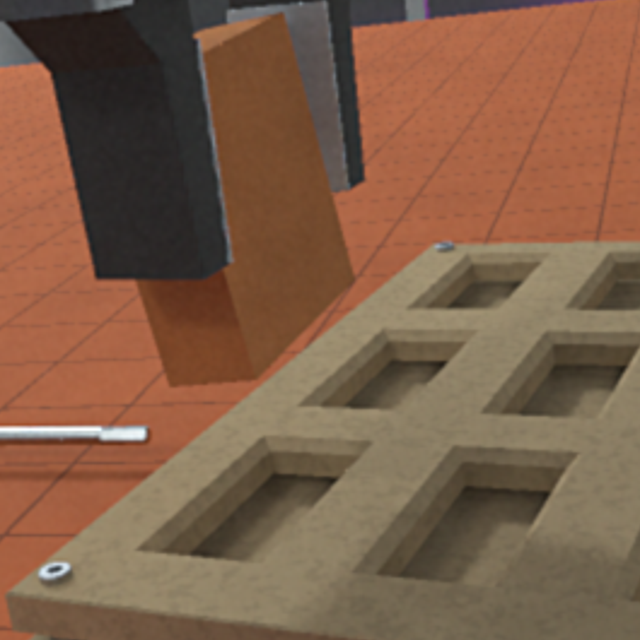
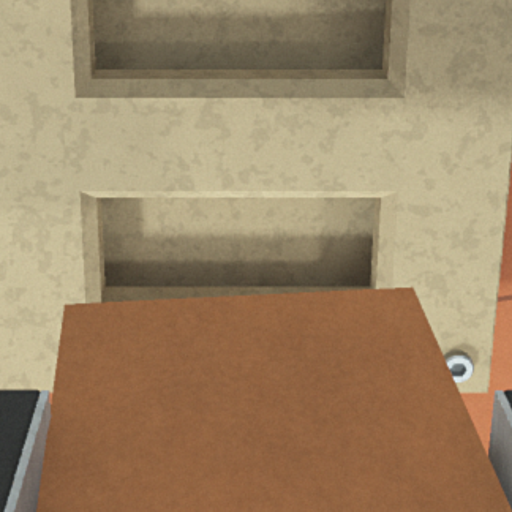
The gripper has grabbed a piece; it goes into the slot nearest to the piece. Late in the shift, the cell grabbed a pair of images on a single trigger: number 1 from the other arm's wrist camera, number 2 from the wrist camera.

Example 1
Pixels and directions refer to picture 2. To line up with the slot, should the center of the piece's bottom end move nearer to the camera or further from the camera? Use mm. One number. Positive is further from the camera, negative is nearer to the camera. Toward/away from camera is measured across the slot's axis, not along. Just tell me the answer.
5.0
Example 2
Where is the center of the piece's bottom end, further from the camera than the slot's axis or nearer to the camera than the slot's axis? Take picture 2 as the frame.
Nearer
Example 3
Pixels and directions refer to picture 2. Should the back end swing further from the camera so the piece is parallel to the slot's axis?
No
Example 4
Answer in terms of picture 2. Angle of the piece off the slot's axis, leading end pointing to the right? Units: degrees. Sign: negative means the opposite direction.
-4
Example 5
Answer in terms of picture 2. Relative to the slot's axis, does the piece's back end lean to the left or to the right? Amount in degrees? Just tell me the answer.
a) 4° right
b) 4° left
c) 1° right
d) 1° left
a
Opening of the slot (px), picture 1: (262, 492)
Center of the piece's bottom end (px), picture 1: (267, 331)
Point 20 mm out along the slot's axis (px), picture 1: (245, 376)
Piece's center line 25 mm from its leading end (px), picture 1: (223, 177)
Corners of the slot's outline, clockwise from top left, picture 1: (152, 545), (268, 440), (359, 445), (254, 555)
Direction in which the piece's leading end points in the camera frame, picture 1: [0.27, 0.92, 0.30]
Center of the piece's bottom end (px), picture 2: (240, 347)
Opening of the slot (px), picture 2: (238, 258)
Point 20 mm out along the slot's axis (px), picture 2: (241, 343)
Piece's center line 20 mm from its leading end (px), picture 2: (262, 503)
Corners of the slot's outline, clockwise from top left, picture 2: (94, 204), (383, 204), (377, 310), (99, 310)
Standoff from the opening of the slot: 27.6 mm
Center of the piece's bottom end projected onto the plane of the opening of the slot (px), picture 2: (236, 227)
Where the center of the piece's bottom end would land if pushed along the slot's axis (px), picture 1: (291, 493)
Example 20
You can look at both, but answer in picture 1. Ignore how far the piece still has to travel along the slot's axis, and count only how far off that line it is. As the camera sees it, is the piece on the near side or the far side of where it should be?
the near side
